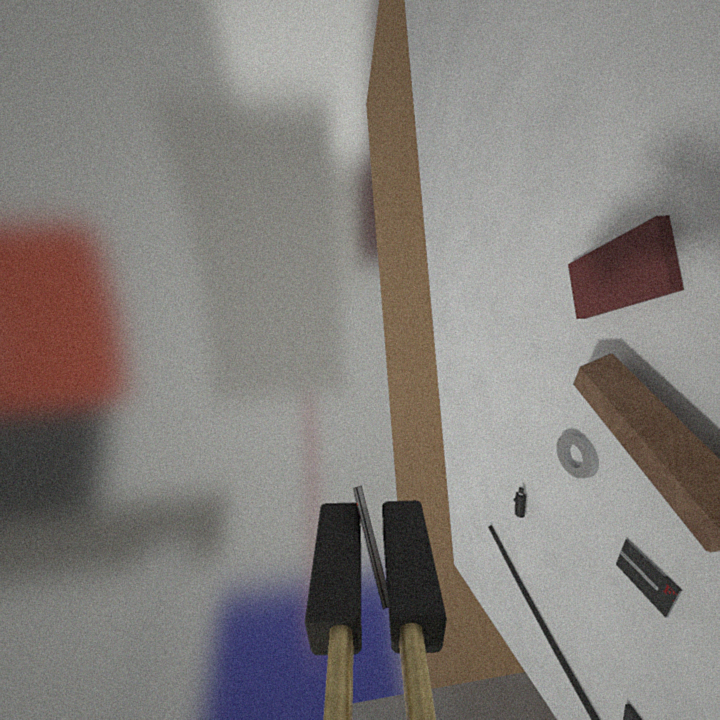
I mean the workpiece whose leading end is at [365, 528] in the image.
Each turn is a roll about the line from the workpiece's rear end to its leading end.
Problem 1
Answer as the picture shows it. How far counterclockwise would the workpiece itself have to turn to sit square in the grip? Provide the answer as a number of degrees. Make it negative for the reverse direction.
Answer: -14
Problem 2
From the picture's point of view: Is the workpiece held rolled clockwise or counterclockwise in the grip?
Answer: counterclockwise
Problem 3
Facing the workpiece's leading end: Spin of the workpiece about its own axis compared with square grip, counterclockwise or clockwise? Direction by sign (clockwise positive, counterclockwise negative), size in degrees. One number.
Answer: 14
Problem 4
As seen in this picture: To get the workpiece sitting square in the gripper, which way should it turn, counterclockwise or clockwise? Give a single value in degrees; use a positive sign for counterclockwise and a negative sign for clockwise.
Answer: -14
